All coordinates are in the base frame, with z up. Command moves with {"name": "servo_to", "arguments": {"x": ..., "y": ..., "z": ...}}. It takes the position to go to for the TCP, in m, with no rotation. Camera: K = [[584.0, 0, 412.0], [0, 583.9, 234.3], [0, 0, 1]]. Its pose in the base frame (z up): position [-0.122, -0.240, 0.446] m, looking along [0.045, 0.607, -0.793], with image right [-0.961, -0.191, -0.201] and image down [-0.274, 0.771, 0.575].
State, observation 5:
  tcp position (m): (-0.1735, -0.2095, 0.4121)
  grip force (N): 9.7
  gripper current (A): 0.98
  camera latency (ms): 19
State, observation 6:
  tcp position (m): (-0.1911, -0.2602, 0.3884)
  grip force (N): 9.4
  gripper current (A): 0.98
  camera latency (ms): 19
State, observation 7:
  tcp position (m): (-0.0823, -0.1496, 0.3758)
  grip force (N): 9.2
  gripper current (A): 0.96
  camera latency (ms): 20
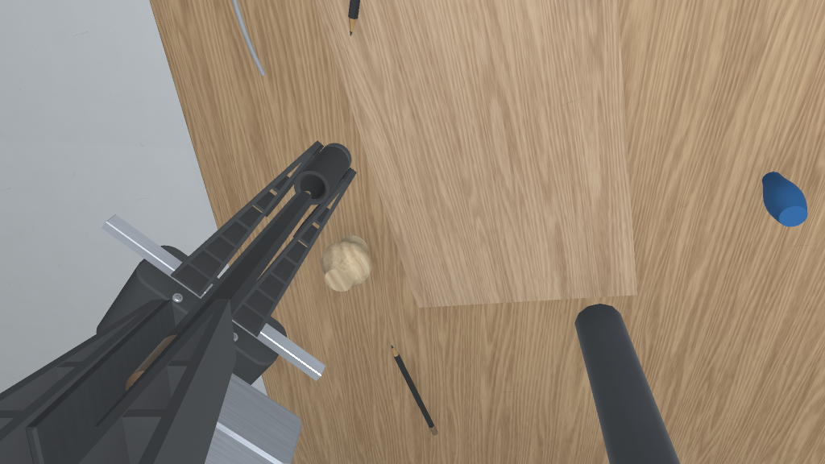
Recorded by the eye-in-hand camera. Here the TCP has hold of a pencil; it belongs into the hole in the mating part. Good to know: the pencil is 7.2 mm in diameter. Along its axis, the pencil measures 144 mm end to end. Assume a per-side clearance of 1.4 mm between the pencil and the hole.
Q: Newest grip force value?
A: 9.2 N
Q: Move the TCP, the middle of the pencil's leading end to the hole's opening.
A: {"name": "servo_to", "arguments": {"x": -0.0827, "y": -0.1506, "z": 0.3745}}
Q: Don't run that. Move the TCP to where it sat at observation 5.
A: {"name": "servo_to", "arguments": {"x": -0.1735, "y": -0.2095, "z": 0.4121}}
